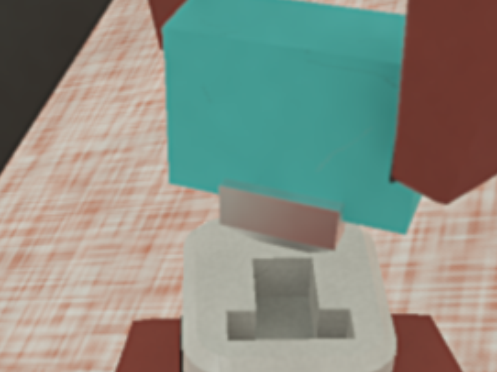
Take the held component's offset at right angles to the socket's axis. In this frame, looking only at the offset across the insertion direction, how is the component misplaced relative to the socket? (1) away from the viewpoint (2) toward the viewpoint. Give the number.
1
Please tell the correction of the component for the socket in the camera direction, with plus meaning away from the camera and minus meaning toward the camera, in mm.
-2.3 mm
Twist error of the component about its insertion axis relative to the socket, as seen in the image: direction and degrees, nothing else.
clockwise 23°
